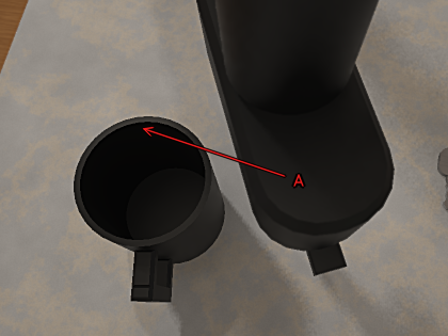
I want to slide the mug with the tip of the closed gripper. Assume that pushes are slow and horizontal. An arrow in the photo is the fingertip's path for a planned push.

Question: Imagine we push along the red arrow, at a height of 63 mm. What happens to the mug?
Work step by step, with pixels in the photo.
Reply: The push goes from (284, 176) to (143, 128).
In the photo, it goes mostly left.
The center of mass is at (162, 209). Projected to the push's height, it's at (149, 196).
The push's line passes above the center of mass.
Pushing left, above the center of mass, turns it counterclockwise.
Answer: It slides, and turns counterclockwise by about 35° (seen from above).
